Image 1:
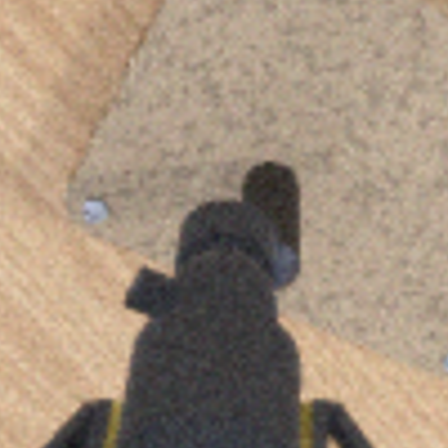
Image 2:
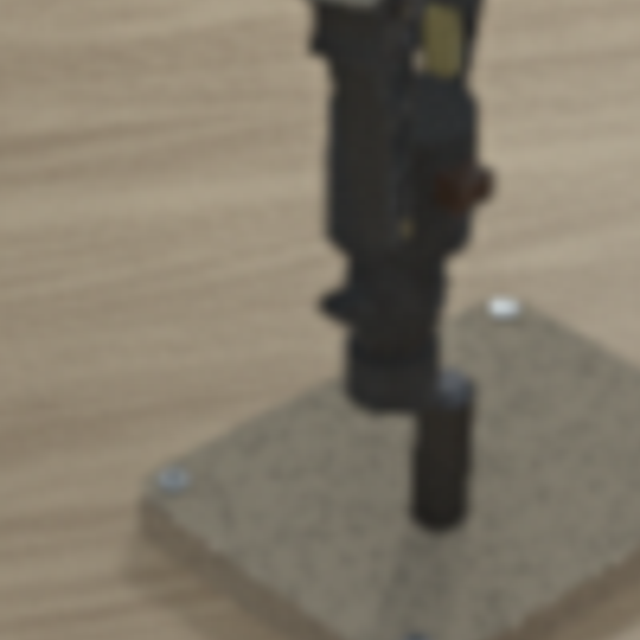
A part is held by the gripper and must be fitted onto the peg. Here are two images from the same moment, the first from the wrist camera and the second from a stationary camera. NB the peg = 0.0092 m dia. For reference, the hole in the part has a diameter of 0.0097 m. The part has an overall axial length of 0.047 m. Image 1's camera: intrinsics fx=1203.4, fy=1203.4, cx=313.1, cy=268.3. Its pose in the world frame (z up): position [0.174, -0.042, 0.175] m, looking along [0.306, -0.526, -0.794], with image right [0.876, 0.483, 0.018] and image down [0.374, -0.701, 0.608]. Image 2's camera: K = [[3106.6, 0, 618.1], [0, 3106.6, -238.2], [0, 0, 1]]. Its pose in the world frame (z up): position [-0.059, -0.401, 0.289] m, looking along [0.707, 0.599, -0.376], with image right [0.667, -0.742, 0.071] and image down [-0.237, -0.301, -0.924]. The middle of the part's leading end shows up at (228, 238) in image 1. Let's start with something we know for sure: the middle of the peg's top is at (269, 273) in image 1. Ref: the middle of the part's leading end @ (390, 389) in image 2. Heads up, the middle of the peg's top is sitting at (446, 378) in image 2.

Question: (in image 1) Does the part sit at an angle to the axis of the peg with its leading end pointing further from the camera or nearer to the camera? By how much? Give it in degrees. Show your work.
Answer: If it were straight, the part would be seen about 36° from end-on
It's seen about 36° from end-on
Its rear end leans 36 - 36 = 0°
Answer: 0°
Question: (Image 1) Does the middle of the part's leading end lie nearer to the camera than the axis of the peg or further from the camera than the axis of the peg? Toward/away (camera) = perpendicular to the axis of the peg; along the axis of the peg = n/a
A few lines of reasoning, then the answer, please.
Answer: Image 1: leading end at (228, 238), peg at (269, 273)
Image 2: leading end at (390, 389), peg at (446, 378)
Let g be the gap along the axis, d the offset away from image 1's camera, and s the offset to the right in image 1
s ≈ -6.1 mm
In image 1 it looks -5.0 mm out along the axis: 0.61 g + 0.79 d + 0.02 s = -5.0
In image 2 it looks -1.9 mm out along the axis: 0.83 g - 0.17 d + 0.53 s = -1.9
Solving: g = 0.3 mm, d = -6.4 mm
Answer: nearer
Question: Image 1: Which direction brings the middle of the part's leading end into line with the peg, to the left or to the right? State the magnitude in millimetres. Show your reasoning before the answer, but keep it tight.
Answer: Leading end at (228, 238), peg at (269, 273)
Gap along the axis ≈ 0.3 mm
Pushed straight on, it lands at (228, 237)
Its miss has a component of 42.4 px to the left
Scale that way ≈ 6.89 px/mm
Offset = 42.4 / 6.89 = 6.2 mm
Answer: right, 6.2 mm
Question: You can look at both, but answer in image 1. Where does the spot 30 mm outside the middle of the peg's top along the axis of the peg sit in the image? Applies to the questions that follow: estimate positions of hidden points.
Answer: (266, 417)
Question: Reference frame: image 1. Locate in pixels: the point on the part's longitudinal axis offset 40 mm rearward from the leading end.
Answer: (209, 439)
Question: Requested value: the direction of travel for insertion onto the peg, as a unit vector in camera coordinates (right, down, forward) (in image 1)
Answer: [-0.02, -0.61, 0.79]
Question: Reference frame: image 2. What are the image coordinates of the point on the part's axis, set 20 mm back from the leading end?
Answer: (396, 271)
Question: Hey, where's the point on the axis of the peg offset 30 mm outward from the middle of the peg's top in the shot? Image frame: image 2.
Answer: (457, 199)
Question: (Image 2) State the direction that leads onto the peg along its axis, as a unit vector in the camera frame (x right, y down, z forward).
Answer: [-0.07, 0.92, 0.38]
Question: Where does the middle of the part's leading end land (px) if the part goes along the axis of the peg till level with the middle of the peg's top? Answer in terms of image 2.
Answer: (390, 391)
